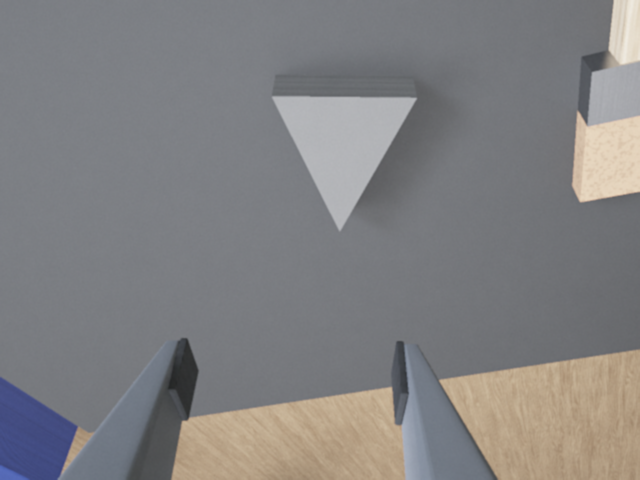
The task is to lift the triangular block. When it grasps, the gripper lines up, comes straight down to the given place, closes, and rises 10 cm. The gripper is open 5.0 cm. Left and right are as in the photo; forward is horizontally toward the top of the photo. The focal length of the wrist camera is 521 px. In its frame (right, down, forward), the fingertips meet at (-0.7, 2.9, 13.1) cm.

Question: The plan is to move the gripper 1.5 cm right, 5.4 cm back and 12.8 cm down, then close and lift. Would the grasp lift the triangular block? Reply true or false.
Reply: true

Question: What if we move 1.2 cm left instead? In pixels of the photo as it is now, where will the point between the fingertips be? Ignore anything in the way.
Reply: (245, 354)

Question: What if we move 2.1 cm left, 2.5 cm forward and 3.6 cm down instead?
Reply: (220, 183)

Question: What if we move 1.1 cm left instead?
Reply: (248, 354)
